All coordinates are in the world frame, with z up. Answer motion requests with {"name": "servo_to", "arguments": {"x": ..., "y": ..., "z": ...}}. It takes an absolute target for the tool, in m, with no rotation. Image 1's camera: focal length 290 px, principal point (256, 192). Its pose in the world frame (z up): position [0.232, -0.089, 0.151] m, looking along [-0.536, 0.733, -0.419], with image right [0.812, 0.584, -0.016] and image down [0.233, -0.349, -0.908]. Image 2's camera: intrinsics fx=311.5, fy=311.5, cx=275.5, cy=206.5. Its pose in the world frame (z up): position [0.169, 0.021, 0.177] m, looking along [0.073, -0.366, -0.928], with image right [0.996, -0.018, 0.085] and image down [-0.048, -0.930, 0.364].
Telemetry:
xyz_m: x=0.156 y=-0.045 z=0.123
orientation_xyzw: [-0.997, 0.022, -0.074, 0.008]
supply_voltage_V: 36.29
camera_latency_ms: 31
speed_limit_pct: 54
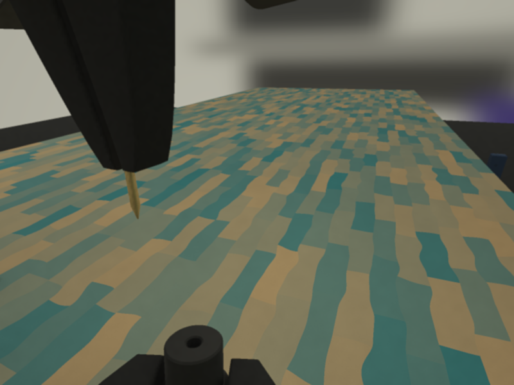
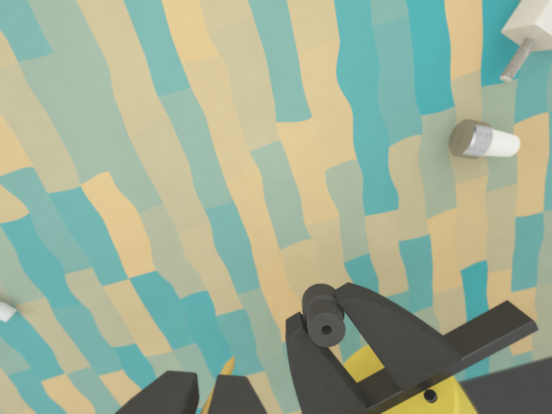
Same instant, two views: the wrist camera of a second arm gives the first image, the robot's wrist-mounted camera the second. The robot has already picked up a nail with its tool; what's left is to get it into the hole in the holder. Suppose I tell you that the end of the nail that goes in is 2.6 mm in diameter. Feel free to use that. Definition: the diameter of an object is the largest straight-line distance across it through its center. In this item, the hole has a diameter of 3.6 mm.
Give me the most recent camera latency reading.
31 ms
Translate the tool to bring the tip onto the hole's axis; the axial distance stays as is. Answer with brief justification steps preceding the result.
Now at x=0.156 y=-0.045 z=0.123
Move by x=0.028 y=-0.005 z=0.005
x: 0.156 + 0.028 = 0.184
y: -0.045 - 0.005 = -0.050
z: 0.123 + 0.005 = 0.128
So: {"name": "servo_to", "arguments": {"x": 0.184, "y": -0.050, "z": 0.128}}
